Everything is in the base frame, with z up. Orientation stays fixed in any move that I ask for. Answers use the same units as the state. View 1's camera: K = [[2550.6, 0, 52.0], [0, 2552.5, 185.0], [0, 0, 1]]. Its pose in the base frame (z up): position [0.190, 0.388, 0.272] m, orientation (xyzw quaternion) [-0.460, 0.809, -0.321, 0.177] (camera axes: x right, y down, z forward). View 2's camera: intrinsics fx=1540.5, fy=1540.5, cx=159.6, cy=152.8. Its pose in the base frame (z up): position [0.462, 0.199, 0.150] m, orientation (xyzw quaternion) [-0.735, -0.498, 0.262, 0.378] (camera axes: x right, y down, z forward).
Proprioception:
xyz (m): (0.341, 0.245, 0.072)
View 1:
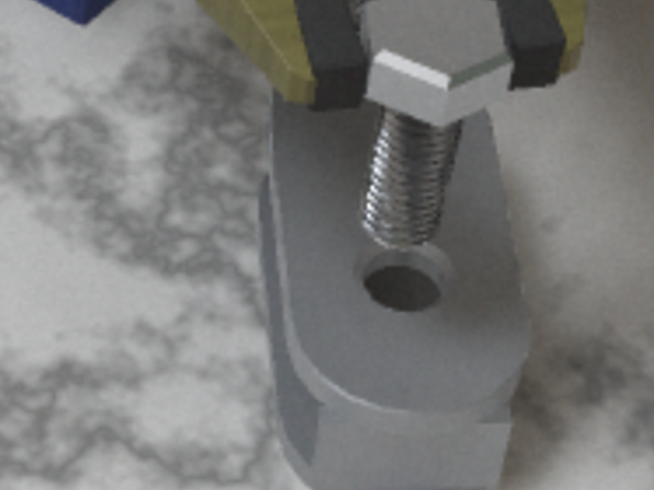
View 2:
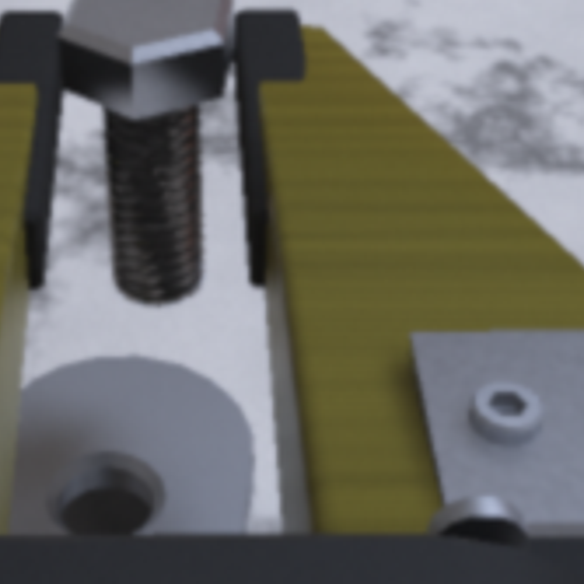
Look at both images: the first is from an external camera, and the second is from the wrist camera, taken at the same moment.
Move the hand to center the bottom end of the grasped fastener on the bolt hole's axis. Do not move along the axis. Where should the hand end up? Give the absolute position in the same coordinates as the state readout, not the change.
(0.348, 0.236, 0.072)
